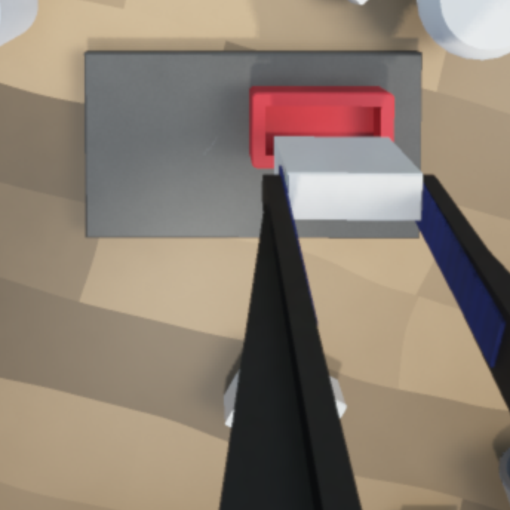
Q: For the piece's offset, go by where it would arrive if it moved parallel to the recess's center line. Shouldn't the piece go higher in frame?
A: Yes
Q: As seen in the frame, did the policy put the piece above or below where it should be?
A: Below
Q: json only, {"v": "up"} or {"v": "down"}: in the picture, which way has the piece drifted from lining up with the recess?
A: {"v": "down"}
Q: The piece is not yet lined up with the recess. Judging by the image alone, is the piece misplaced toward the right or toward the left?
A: Toward the left
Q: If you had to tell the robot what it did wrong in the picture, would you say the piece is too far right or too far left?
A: I'd say it's too far left.
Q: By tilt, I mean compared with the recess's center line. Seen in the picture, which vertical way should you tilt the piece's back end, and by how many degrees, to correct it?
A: Up, 3°
